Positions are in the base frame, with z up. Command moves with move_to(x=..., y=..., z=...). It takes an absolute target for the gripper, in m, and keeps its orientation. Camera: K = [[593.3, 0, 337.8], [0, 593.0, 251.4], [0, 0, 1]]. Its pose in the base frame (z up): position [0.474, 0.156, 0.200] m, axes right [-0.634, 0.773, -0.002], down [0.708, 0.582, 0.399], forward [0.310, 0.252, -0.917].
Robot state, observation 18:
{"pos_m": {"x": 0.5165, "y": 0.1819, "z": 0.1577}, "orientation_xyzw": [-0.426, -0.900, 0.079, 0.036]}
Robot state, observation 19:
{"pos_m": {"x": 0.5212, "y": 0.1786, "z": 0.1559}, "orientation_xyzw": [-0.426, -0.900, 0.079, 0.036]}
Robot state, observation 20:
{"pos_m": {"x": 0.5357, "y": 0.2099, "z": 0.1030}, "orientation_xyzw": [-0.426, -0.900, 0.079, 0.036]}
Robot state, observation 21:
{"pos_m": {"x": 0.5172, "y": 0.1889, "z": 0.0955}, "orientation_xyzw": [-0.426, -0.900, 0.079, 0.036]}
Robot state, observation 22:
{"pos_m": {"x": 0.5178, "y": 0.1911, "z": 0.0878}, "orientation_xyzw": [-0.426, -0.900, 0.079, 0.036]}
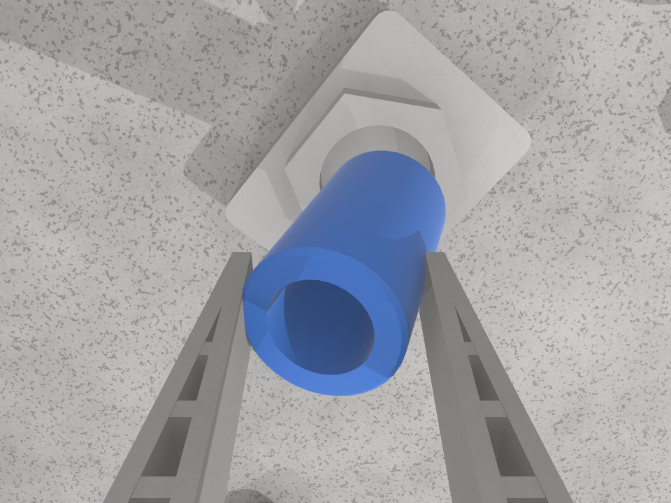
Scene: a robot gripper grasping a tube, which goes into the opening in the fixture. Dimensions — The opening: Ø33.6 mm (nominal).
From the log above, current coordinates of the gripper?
{"x": 0.5178, "y": 0.1911, "z": 0.0878}
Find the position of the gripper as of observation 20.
{"x": 0.5357, "y": 0.2099, "z": 0.1030}
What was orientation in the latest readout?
[-0.426, -0.900, 0.079, 0.036]
